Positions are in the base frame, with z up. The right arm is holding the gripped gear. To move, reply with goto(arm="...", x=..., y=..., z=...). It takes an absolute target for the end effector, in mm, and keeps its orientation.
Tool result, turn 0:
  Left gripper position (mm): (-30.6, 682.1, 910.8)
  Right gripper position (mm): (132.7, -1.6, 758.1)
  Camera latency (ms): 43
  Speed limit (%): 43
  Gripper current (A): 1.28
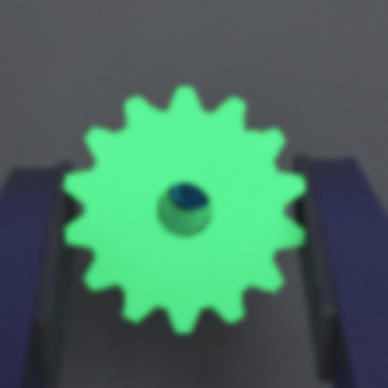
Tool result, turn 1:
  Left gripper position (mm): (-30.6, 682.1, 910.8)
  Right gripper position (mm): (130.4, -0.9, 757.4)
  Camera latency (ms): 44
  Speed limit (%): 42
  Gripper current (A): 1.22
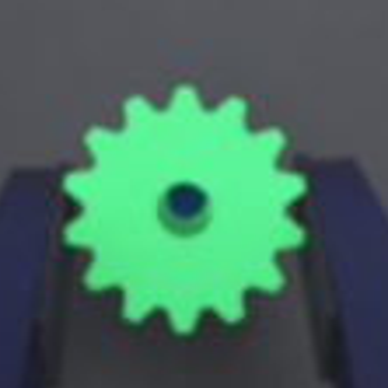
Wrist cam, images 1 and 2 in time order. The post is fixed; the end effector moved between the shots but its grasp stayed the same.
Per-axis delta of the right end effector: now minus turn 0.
(-2.3, 0.7, -0.7)
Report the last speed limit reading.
42%
